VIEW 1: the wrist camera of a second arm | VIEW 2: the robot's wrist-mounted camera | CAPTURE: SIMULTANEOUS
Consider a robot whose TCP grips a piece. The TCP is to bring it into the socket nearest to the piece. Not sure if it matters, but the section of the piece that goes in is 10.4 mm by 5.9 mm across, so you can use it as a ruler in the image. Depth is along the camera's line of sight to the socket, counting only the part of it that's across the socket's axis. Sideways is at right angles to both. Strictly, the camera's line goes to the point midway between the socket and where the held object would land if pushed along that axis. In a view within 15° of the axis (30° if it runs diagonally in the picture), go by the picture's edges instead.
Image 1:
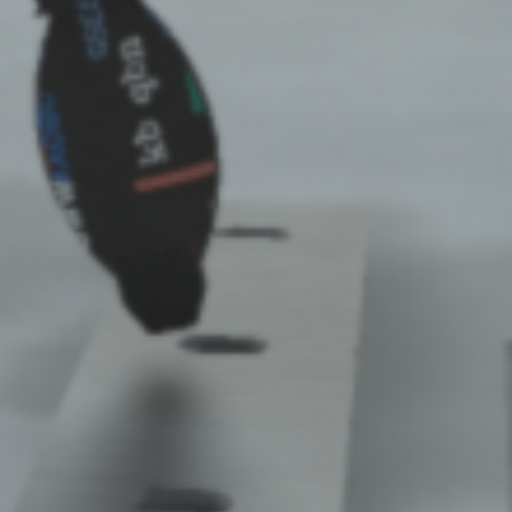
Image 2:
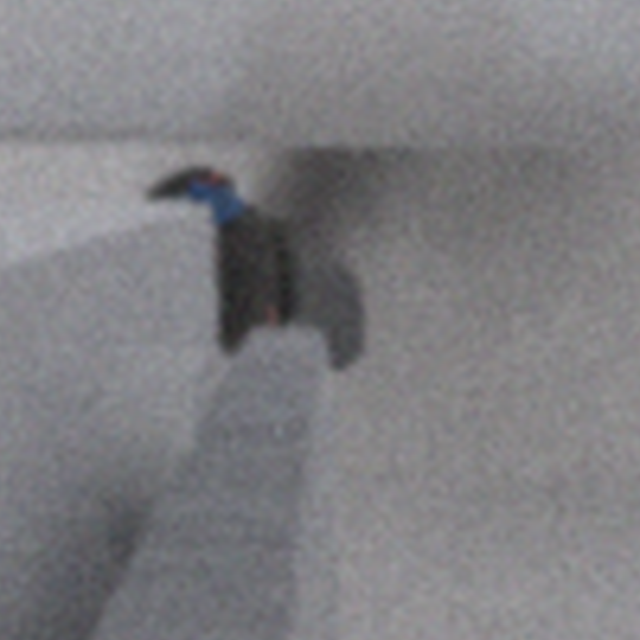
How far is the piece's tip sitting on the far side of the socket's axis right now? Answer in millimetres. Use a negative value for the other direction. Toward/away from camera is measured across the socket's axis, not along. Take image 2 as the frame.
-3
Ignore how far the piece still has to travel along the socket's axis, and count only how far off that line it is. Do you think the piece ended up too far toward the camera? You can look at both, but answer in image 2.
Yes
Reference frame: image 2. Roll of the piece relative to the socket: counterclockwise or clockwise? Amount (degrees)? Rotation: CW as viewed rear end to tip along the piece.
0°
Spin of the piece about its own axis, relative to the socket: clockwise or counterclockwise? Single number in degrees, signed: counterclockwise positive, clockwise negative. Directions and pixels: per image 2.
0
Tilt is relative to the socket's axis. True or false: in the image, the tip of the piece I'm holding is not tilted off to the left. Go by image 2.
True
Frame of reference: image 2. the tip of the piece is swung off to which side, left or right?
right
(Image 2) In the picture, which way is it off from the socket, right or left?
left
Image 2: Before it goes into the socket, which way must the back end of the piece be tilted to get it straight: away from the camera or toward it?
The back end must be tilted 11° away from the camera.
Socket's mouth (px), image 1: (222, 344)
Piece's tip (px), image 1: (172, 327)
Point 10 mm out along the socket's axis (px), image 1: (222, 262)
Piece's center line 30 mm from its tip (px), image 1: (112, 80)
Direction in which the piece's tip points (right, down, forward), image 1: [0.24, 0.96, 0.11]
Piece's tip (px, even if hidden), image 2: (272, 270)
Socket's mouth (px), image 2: (329, 316)
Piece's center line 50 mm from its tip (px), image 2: (68, 376)
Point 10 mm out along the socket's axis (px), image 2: (306, 360)
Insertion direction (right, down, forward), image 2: [0.00, -0.42, 0.91]
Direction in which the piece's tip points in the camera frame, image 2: [0.00, -0.20, 0.98]
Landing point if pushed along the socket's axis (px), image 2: (280, 258)
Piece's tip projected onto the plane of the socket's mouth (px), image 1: (172, 353)
